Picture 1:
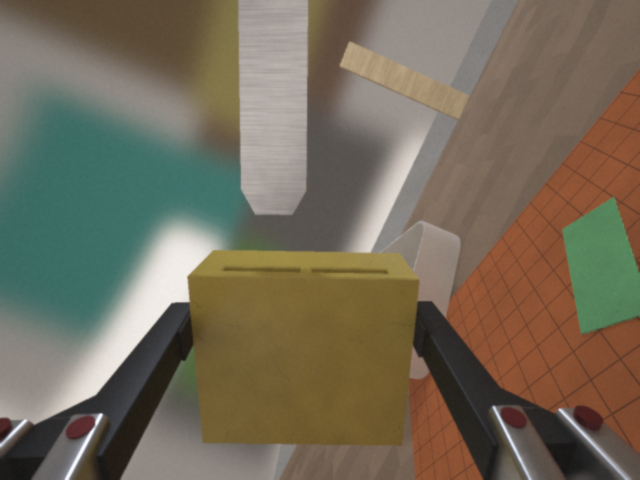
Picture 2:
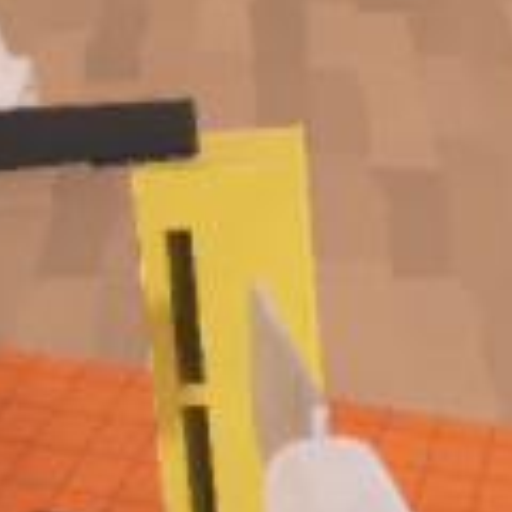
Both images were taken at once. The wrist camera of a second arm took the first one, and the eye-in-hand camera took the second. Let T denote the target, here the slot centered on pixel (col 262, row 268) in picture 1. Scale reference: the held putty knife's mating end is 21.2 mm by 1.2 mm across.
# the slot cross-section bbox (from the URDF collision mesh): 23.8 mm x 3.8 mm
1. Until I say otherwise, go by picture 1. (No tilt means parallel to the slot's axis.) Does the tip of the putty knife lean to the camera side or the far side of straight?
It leans to the camera side, by 8°.

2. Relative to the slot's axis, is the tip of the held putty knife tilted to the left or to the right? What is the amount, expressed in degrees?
1° left

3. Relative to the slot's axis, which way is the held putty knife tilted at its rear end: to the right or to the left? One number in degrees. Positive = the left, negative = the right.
-1

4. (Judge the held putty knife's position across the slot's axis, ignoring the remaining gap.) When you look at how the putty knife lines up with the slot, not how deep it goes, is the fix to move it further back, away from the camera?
No

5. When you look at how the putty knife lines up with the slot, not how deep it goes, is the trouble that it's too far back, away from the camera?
Yes

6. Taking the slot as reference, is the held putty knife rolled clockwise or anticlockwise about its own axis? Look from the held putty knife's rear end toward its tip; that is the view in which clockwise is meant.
clockwise

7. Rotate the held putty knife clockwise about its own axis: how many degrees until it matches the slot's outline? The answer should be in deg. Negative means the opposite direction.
-4

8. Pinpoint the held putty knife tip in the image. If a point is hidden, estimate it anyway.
(273, 214)

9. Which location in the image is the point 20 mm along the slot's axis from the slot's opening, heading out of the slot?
(260, 204)

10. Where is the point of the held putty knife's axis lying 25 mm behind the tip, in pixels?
(273, 135)

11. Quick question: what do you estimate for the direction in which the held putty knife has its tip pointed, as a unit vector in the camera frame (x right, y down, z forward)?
[-0.02, 0.99, 0.13]

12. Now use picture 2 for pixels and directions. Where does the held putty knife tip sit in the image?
(251, 343)

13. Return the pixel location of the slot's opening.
(184, 308)

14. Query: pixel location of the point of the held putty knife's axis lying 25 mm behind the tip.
(269, 388)

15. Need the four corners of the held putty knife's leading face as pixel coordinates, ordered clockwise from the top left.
(248, 300), (252, 300), (253, 385), (249, 386)

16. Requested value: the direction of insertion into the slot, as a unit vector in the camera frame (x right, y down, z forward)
[-0.07, -0.17, 0.98]

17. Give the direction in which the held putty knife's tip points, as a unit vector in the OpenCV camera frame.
[-0.21, -0.15, 0.97]

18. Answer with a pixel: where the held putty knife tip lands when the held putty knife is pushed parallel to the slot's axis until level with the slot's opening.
(256, 319)

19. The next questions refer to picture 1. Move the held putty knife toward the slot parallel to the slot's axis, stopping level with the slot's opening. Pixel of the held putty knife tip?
(274, 257)

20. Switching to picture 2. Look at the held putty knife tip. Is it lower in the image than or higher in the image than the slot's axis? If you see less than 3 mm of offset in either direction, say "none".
none
